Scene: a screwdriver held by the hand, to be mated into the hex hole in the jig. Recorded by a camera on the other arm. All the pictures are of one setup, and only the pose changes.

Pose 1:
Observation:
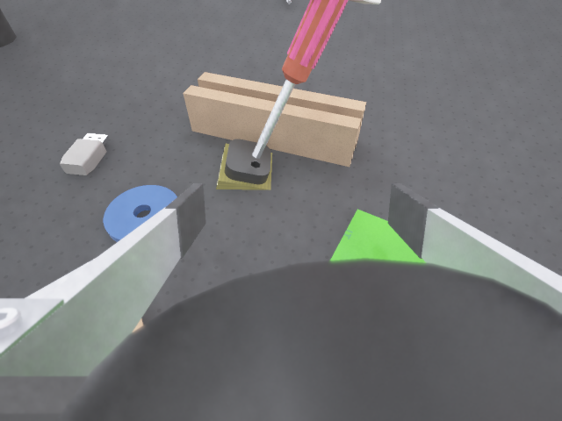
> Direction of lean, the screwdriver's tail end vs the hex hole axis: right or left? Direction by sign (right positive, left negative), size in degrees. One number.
+10
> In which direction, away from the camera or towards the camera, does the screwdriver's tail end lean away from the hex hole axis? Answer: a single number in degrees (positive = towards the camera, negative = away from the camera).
-13

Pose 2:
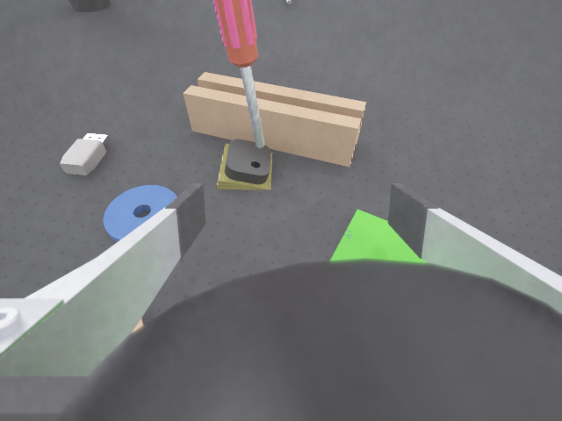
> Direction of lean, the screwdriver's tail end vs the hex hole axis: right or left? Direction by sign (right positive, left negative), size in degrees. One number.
-20

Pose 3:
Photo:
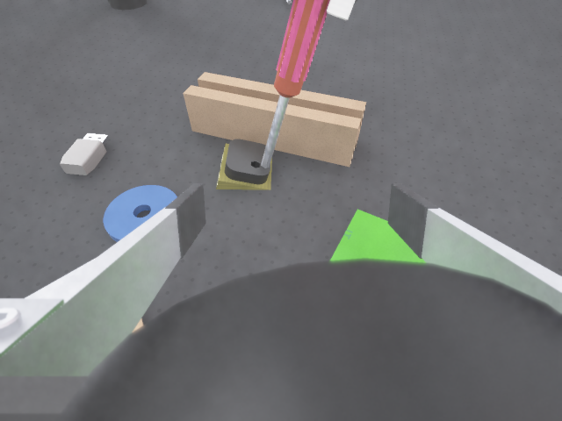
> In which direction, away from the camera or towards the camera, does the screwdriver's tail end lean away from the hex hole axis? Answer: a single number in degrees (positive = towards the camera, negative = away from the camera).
-4

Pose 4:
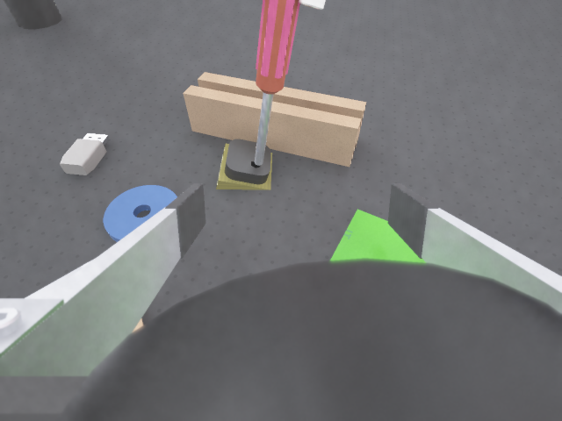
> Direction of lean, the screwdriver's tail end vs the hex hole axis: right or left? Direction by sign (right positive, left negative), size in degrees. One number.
-5
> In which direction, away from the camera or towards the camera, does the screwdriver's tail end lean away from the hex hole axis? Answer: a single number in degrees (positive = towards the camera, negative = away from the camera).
-1

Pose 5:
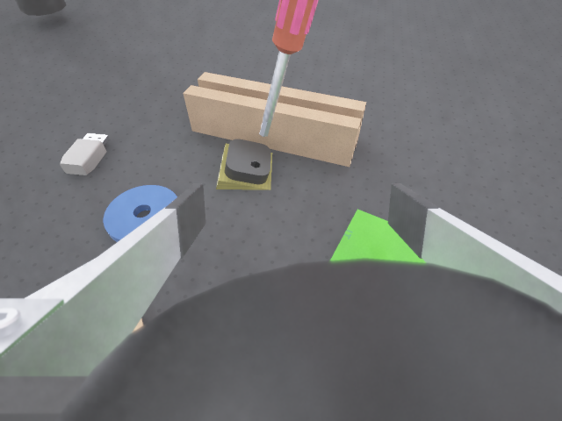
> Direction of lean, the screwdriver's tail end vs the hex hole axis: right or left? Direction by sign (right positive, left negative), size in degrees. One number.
0
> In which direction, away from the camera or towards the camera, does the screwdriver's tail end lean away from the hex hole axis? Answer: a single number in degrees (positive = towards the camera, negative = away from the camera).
0

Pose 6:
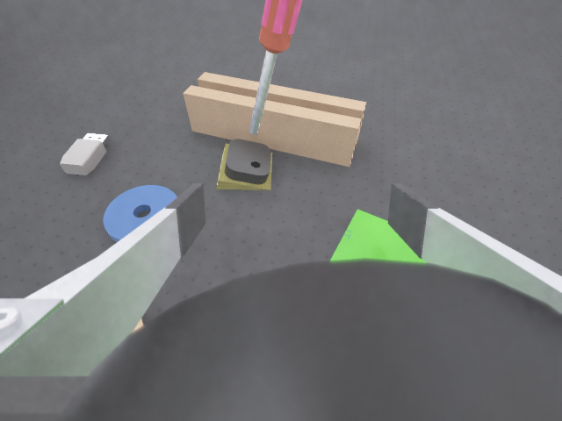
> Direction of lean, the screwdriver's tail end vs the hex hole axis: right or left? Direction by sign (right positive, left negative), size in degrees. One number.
0
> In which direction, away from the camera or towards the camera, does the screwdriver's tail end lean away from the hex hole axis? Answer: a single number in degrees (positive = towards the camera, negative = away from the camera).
+1

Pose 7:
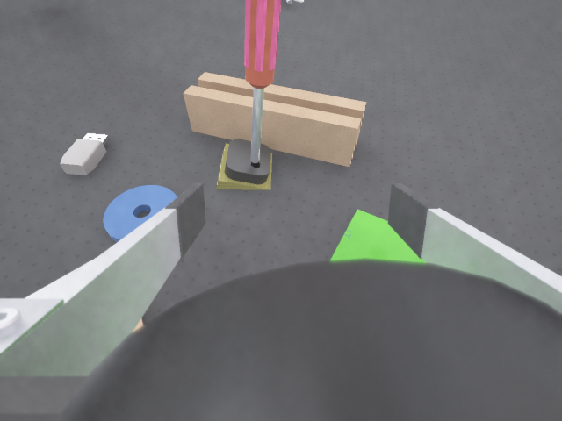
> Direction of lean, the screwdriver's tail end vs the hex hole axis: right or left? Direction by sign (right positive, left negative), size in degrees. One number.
-9
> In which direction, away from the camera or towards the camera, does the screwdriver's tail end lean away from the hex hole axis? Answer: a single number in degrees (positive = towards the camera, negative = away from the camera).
-1

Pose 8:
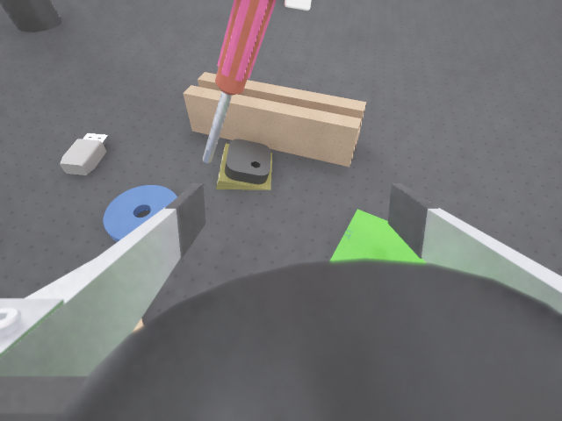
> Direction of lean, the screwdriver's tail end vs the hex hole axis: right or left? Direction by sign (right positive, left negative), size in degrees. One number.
+8
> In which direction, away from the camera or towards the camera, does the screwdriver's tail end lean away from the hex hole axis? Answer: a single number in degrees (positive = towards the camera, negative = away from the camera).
0
